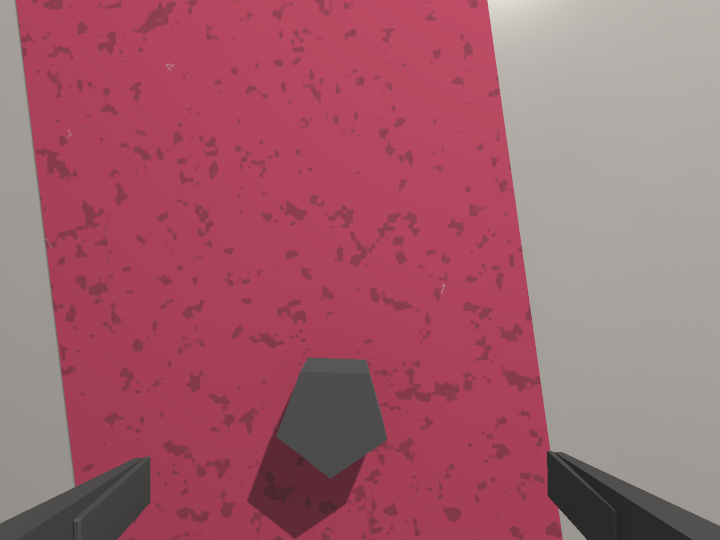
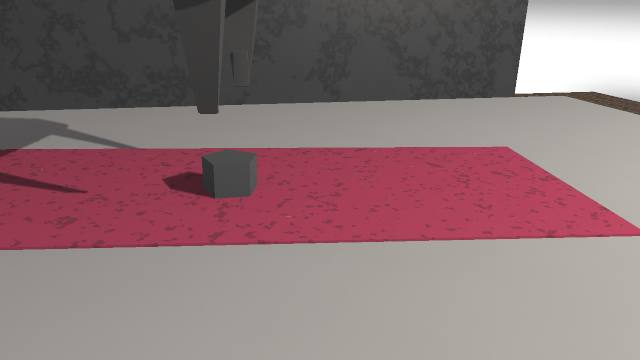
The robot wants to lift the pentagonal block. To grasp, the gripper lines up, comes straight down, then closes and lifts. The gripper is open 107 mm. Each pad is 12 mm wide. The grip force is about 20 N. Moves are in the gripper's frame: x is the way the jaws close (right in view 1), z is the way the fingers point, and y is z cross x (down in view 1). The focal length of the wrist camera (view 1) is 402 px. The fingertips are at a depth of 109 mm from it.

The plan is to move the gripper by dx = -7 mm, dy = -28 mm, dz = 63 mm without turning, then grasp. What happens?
The fingers miss it, and close on air.
